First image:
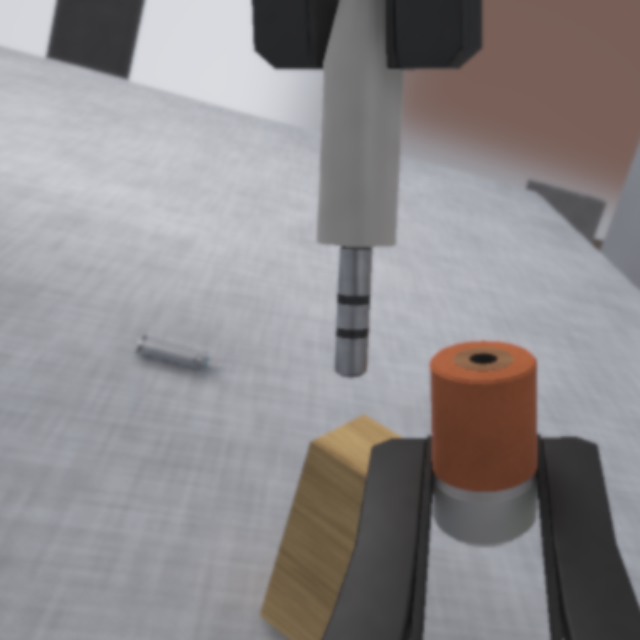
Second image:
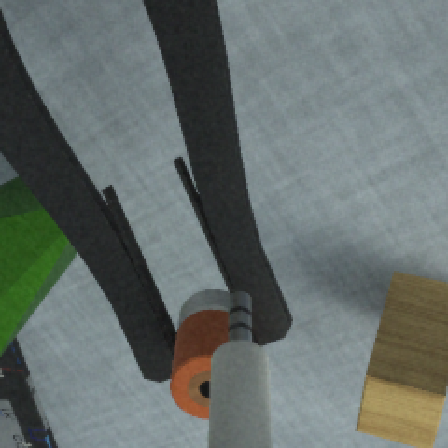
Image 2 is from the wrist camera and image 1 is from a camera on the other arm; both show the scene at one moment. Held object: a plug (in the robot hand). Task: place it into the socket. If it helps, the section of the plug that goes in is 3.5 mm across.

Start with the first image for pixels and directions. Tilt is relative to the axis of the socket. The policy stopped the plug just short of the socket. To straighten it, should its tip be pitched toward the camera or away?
Its tip should be pitched away from the camera.

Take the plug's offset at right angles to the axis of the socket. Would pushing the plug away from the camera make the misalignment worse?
No

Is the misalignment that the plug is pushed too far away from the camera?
No

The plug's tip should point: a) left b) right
b

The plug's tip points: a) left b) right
a

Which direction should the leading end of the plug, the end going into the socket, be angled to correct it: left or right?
right

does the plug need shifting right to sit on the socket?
yes

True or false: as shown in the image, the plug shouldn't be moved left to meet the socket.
True
